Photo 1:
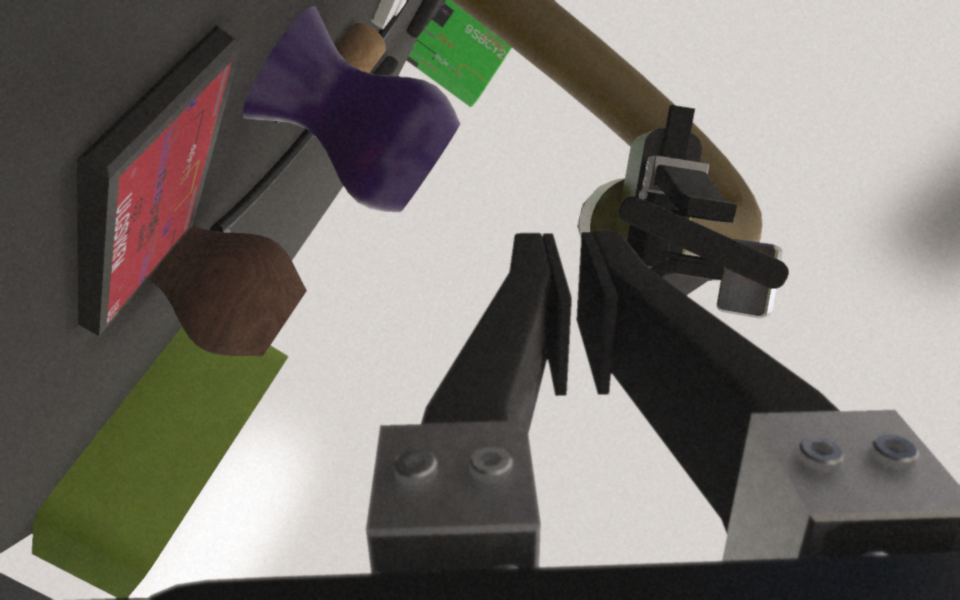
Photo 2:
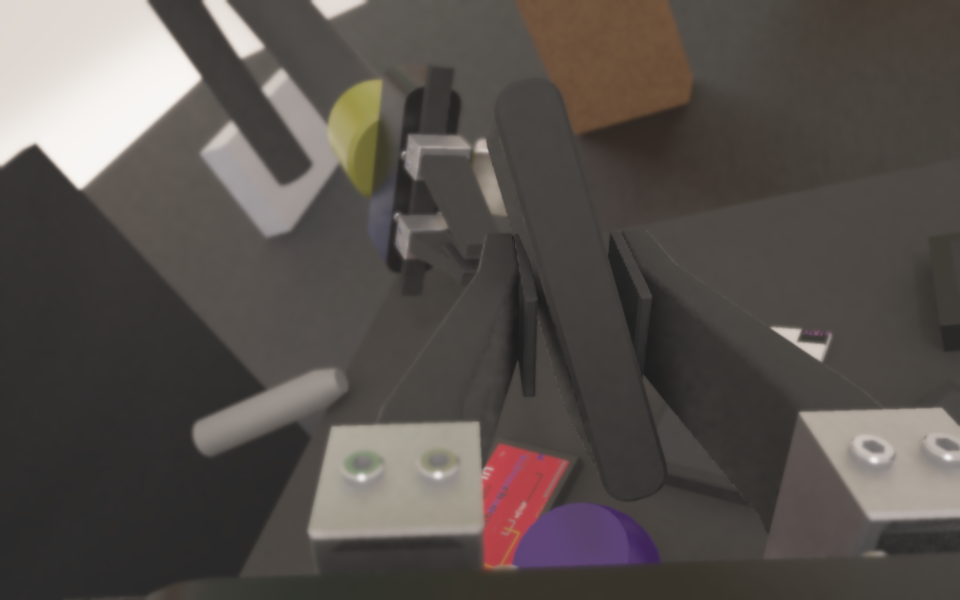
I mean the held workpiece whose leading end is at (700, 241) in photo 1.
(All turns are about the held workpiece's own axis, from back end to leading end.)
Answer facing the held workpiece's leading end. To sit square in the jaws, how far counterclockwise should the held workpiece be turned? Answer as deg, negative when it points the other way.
+16

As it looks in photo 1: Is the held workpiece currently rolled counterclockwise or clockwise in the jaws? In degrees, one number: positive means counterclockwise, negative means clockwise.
-16

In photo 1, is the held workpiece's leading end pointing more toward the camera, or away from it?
toward

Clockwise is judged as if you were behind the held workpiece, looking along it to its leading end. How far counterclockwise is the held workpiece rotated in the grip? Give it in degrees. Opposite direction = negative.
+16
